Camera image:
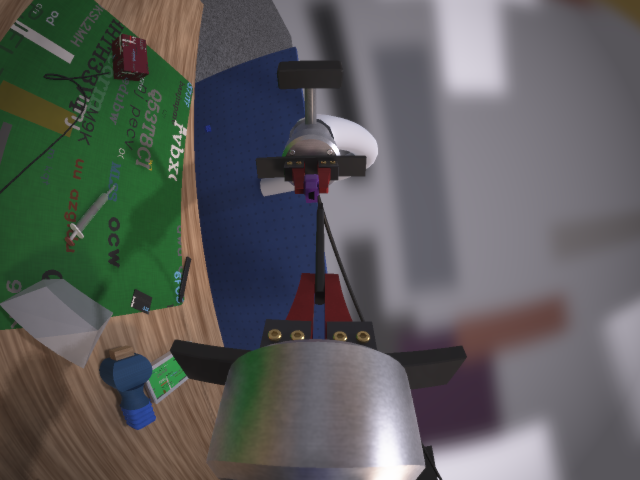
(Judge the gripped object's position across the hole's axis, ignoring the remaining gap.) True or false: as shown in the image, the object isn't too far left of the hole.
True

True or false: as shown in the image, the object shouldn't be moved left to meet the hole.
False

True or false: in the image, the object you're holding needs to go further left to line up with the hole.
True

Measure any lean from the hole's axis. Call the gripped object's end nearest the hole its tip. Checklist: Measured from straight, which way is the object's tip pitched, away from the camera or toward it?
The tip is pitched 5° toward the camera.

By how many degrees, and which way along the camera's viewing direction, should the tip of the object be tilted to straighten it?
5° away from the camera

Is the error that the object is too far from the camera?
Yes

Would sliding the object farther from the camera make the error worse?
Yes

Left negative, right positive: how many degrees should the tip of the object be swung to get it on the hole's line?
-2°
